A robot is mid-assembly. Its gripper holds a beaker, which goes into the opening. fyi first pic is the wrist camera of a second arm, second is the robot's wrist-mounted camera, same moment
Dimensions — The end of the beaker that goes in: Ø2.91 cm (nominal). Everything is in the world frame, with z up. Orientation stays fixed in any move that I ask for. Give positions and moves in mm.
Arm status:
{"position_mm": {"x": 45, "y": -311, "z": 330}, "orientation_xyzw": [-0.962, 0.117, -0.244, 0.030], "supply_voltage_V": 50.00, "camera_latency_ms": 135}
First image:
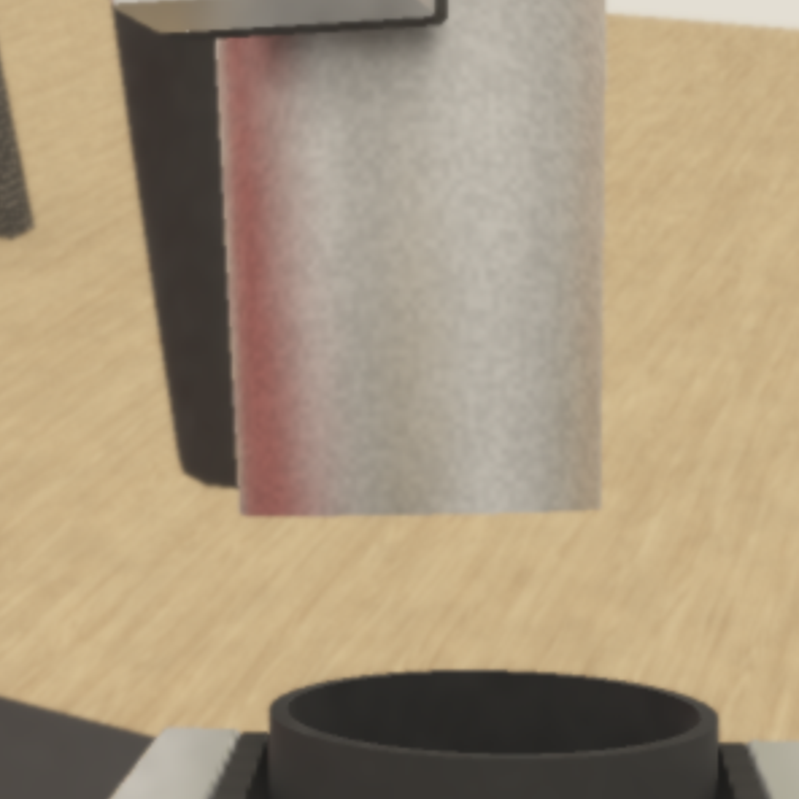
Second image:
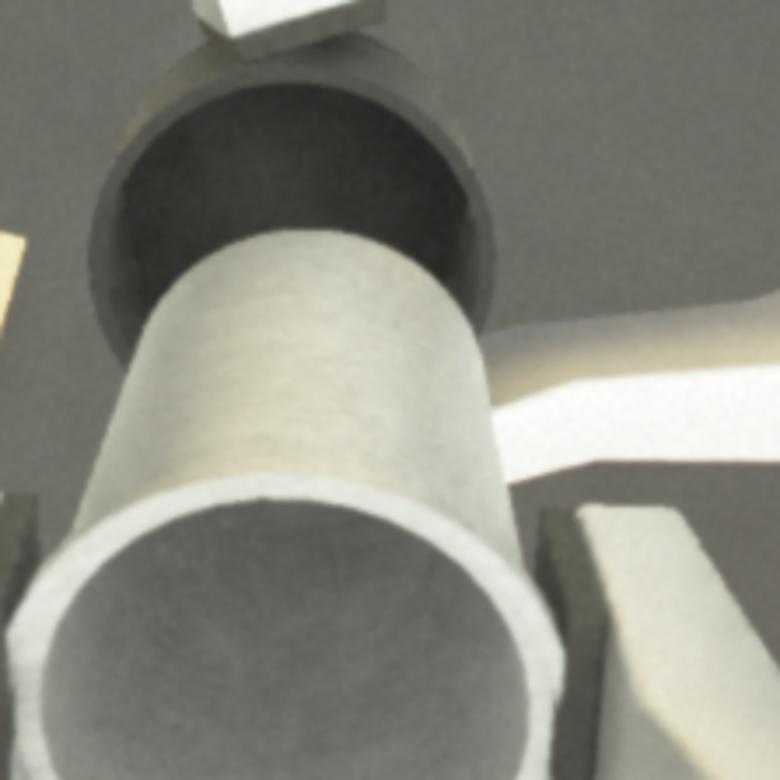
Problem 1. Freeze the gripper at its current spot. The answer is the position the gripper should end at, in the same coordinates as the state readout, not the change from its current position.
{"x": 45, "y": -311, "z": 330}
